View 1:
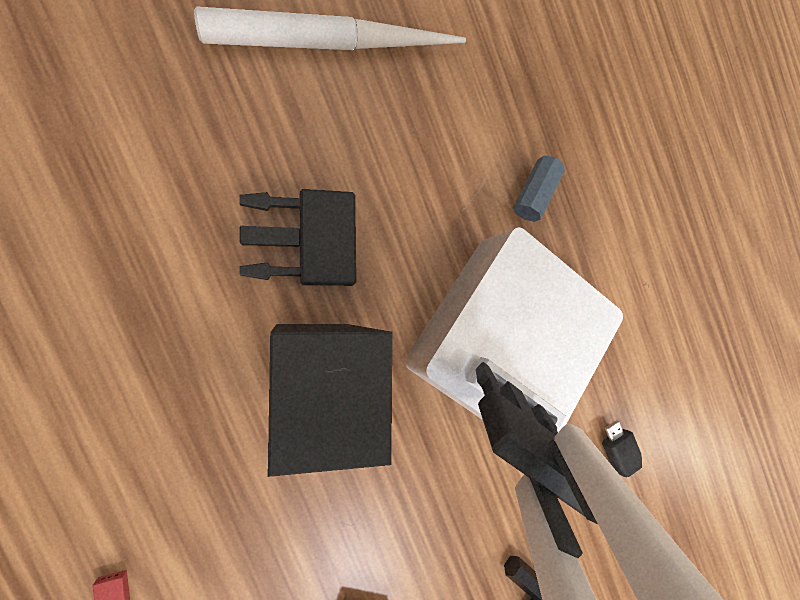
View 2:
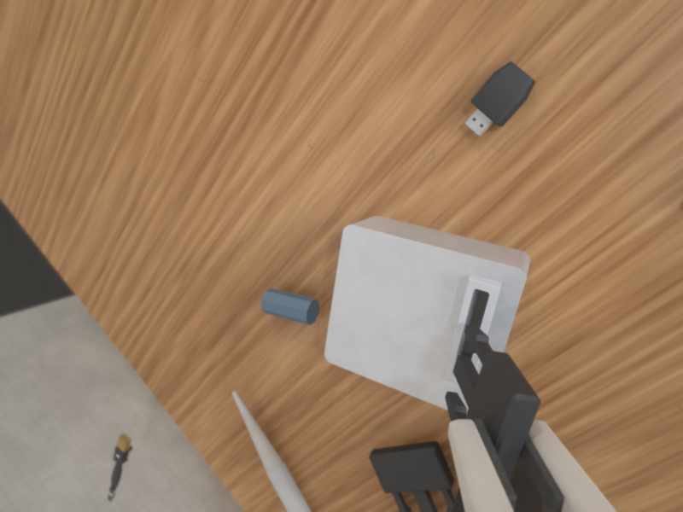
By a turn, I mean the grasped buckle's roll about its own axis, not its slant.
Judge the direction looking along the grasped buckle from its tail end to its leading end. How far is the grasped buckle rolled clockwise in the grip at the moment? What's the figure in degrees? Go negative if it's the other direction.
10
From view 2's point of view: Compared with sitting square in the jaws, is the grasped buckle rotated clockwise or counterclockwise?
clockwise
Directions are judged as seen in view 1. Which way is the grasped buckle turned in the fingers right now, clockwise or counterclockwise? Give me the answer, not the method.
clockwise
